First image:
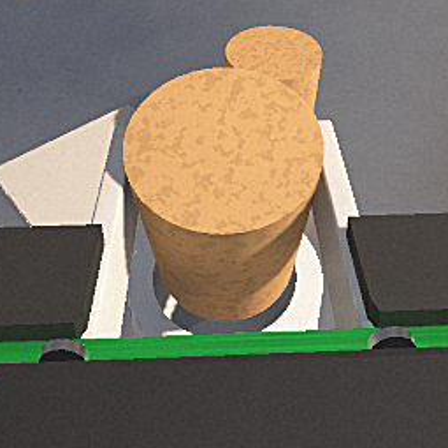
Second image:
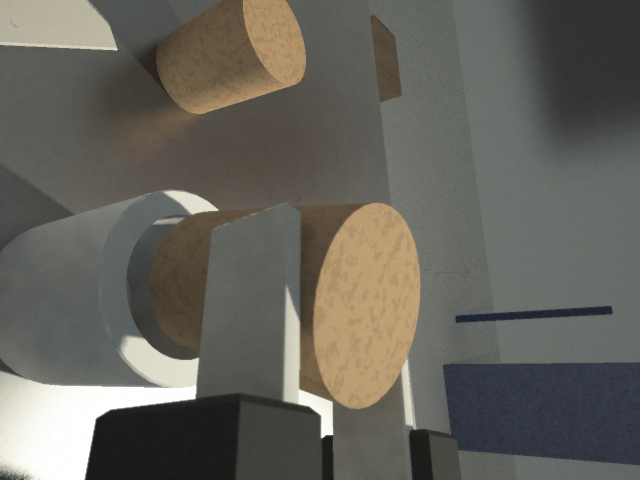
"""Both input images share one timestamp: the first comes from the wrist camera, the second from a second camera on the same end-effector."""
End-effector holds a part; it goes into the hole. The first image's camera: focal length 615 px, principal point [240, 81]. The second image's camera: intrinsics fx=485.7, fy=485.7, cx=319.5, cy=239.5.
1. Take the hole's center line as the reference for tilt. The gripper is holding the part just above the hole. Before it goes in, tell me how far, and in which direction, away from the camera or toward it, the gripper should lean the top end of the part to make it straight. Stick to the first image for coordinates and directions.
12 degrees, away from the camera

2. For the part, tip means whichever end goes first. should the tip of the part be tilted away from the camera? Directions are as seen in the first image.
no

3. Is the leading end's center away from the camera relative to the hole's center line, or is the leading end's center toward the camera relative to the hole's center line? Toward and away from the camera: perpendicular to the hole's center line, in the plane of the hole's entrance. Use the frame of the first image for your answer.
away

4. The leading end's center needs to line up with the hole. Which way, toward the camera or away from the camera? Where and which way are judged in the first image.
toward
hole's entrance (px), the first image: [224, 272]
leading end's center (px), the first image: [226, 253]
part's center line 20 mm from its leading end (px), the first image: [225, 203]
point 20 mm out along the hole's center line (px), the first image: [224, 207]
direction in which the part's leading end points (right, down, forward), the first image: [-0.01, 0.66, 0.75]
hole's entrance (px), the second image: [189, 285]
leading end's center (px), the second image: [208, 279]
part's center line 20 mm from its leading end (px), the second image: [283, 290]
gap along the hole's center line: 5.1 mm
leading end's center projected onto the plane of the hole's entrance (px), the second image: [191, 281]
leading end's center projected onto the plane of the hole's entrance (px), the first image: [226, 268]
